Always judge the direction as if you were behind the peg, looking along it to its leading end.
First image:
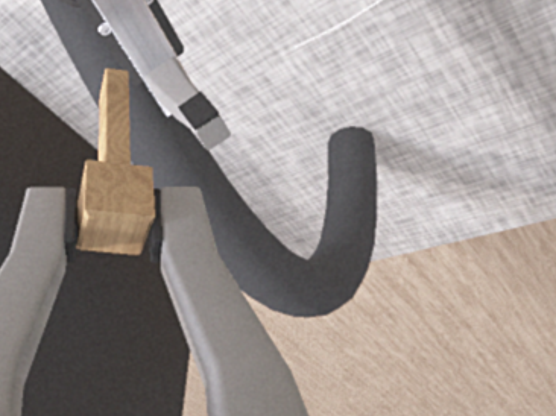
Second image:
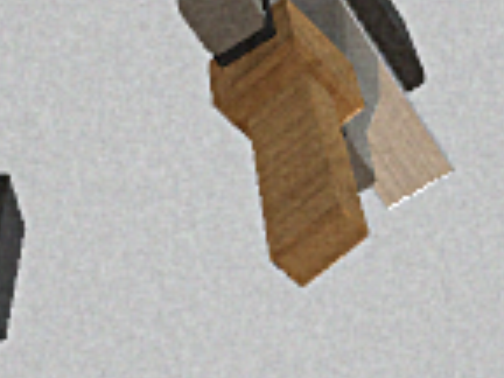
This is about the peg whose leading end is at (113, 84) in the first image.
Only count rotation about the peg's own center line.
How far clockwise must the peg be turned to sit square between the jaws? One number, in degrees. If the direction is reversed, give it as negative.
-10
